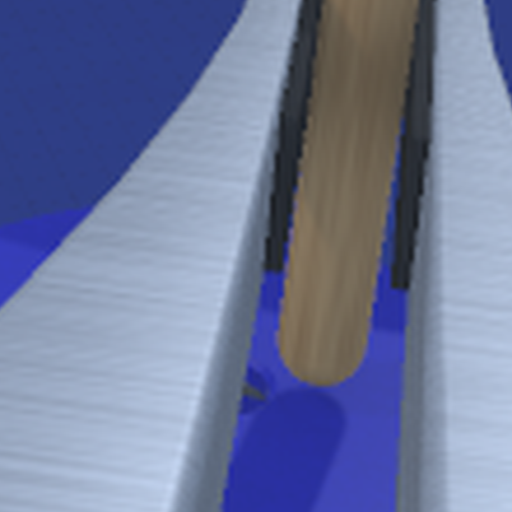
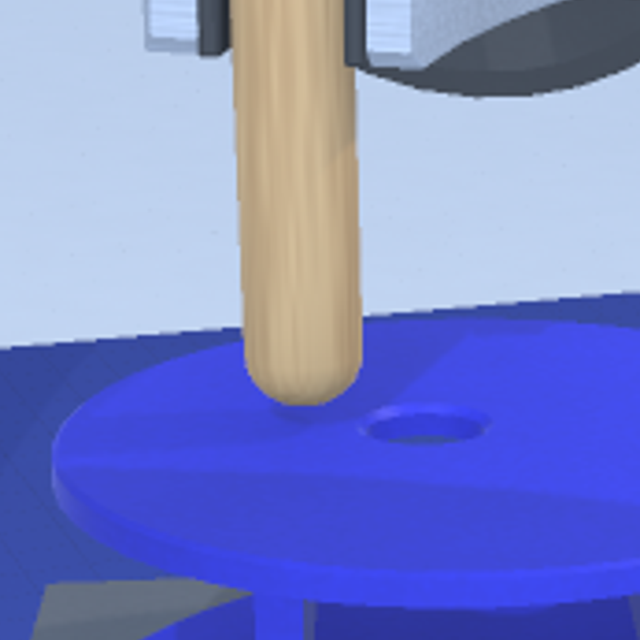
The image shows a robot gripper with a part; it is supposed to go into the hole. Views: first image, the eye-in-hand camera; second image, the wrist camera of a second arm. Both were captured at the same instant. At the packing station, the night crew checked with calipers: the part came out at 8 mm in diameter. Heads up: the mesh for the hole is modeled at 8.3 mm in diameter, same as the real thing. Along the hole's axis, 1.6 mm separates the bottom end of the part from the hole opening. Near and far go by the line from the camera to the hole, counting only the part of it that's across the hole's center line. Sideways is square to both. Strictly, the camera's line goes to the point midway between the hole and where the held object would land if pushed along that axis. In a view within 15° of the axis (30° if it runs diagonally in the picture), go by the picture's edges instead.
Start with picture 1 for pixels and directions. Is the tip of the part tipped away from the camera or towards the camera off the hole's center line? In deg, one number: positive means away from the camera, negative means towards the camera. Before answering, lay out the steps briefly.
Tip at [316, 376]
30 mm back along its center line: [359, 79]
If it were straight, that would be at [352, 79]
The difference has a component of 1.2 px away from the camera
At about 5.42 px/mm, that's 1.2 / 5.42 = 0.2 mm
Its upper end leans asin(0.2 / 30) = 0° that way
So: 0

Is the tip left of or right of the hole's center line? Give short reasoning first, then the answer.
Tip at [316, 376], hole at [223, 382]
Gap along the axis ≈ 1.6 mm
Pushed straight in, it lands at [315, 391]
Its miss has a component of 91.7 px right
Scale that way ≈ 11.08 px/mm
Offset = 91.7 / 11.08 = 8.3 mm
So: right

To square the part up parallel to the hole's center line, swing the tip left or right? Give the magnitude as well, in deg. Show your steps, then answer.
Tip at [316, 376]
30 mm back along its center line: [359, 79]
If it were straight, that would be at [352, 79]
The difference has a component of 7.4 px right
At about 11.78 px/mm, that's 7.4 / 11.78 = 0.6 mm
Its upper end leans asin(0.6 / 30) = 1° that way, so its tip points left
So: 1 deg right
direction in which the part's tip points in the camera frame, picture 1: [-0.12, 0.94, 0.33]
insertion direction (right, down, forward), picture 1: [-0.09, 0.94, 0.34]
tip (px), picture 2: [305, 402]
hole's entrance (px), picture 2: [425, 423]
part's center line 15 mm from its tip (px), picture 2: [299, 207]
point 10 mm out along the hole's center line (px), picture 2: [426, 296]
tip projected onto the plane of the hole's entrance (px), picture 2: [305, 422]
